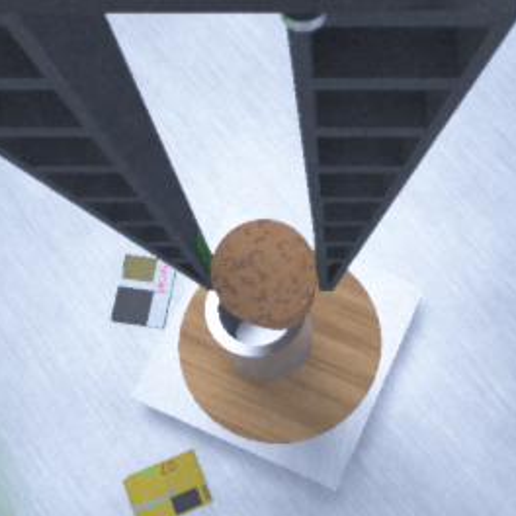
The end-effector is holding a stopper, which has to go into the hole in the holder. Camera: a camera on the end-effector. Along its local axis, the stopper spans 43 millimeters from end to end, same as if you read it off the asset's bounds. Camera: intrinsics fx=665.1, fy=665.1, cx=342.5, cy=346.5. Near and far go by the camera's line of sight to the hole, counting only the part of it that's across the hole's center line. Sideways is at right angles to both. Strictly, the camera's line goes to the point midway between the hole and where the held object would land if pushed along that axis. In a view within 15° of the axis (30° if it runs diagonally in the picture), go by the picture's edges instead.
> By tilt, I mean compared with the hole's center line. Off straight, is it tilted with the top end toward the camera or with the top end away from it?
Top toward

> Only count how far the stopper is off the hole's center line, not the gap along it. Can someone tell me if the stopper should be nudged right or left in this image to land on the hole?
It should be nudged left.
